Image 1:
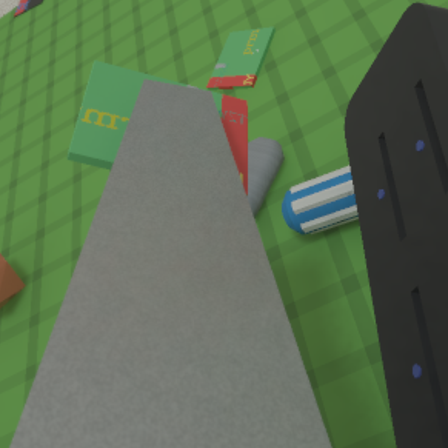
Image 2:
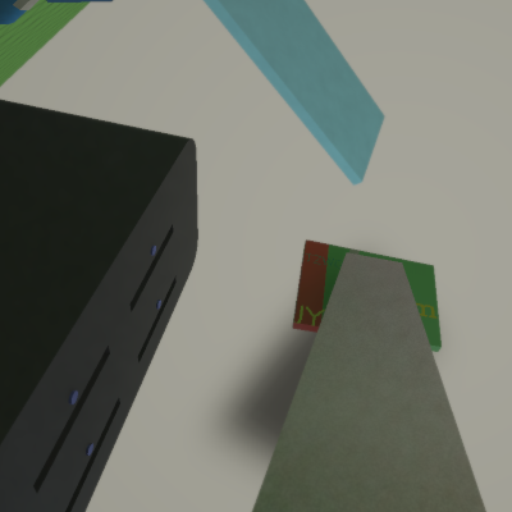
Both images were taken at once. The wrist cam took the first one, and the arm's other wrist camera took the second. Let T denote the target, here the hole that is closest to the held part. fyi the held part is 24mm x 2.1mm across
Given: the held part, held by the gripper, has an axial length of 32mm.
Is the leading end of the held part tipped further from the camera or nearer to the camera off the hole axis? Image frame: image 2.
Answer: nearer

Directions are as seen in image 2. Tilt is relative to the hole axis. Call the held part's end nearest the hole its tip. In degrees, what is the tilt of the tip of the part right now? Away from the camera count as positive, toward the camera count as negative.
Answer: -5°

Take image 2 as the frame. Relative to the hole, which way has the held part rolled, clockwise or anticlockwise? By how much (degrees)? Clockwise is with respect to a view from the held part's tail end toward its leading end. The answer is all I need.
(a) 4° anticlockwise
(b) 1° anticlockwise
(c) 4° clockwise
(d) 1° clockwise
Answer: a

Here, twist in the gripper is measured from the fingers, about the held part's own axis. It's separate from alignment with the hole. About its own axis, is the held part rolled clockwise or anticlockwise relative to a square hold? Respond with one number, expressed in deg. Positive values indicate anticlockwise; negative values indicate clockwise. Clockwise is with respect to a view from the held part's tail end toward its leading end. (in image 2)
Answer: 1

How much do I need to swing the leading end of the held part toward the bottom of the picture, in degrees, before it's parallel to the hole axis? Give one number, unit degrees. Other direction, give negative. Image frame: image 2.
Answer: 1

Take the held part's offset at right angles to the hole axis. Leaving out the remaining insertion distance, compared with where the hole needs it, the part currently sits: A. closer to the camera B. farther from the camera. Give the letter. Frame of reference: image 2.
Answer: B

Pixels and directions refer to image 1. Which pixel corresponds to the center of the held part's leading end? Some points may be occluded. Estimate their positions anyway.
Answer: (246, 147)

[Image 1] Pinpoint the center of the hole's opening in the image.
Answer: (391, 183)

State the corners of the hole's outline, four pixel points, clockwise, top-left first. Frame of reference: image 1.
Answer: (383, 130), (406, 235), (400, 242), (378, 138)

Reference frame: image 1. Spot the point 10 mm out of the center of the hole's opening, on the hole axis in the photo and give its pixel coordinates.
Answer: (343, 175)

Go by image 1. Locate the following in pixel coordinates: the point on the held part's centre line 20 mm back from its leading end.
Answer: (144, 122)

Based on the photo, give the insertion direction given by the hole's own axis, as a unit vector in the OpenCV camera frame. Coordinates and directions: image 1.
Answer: [0.97, 0.18, 0.15]

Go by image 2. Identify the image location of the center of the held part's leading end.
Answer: (299, 280)

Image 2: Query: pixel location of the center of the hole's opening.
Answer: (153, 264)

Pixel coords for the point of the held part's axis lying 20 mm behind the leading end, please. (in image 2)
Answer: (387, 297)

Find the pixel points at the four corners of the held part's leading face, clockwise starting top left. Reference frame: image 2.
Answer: (305, 239), (293, 322), (291, 328), (304, 245)

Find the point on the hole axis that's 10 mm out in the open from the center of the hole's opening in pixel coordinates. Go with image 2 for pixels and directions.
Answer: (203, 272)

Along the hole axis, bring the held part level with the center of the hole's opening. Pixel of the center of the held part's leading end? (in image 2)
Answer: (157, 257)

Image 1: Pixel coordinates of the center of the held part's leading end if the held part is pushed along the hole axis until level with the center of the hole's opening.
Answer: (389, 172)

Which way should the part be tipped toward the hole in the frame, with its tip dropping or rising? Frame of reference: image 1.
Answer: rising

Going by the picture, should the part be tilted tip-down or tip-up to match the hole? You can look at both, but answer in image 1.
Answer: tip-up

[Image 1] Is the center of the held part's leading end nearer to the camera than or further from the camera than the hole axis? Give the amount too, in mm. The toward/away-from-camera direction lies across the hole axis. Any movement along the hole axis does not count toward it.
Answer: 1.5 mm further
